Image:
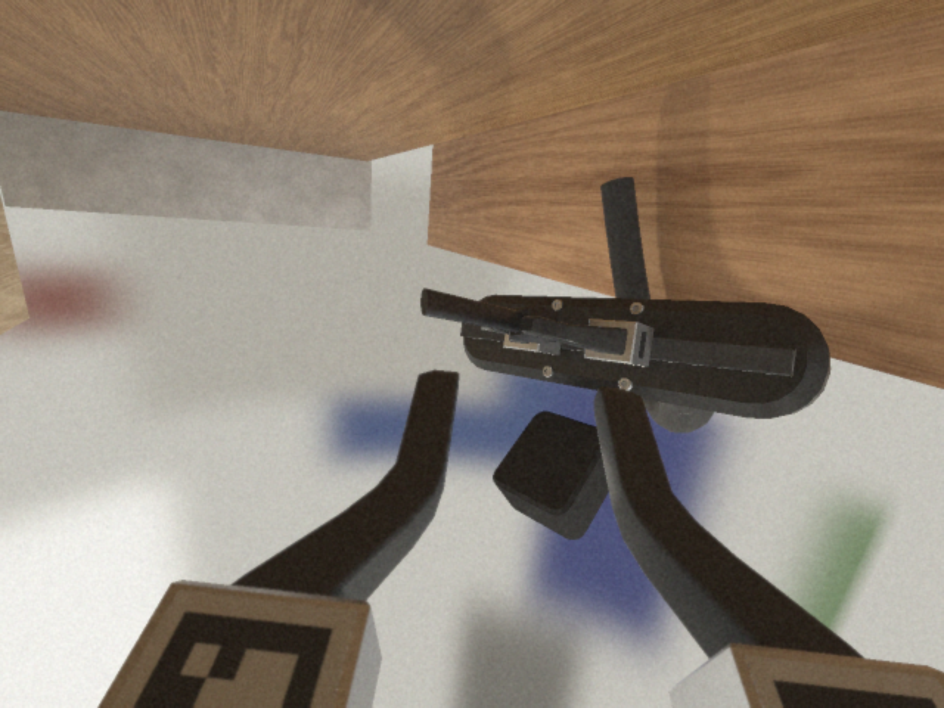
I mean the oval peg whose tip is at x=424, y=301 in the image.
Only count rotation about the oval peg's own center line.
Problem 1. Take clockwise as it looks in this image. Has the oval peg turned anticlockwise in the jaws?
Yes

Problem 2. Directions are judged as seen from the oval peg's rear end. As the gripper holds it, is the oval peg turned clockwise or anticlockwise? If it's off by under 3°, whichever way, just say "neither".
Clockwise

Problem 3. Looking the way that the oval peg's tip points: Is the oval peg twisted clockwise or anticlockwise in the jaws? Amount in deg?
Clockwise, 10°

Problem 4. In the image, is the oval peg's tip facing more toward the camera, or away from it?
Toward
